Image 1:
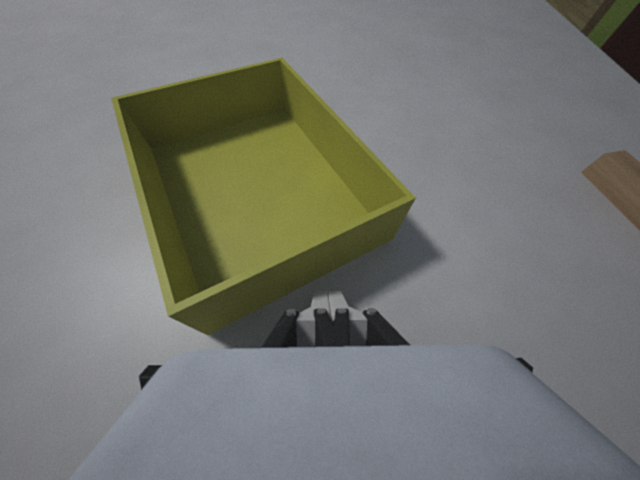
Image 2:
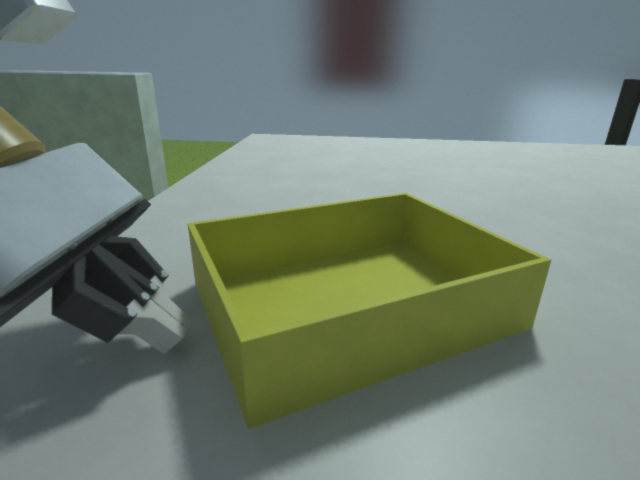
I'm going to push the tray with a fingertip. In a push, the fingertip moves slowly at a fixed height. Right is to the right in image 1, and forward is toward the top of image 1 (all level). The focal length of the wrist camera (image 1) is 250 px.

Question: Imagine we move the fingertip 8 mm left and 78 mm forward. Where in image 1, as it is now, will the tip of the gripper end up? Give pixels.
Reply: (315, 204)

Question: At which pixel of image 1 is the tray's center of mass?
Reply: (254, 176)

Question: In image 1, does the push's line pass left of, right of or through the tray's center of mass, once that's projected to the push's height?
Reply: Right of it

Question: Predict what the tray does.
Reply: It slides, and turns counterclockwise by about 15° (seen from above).
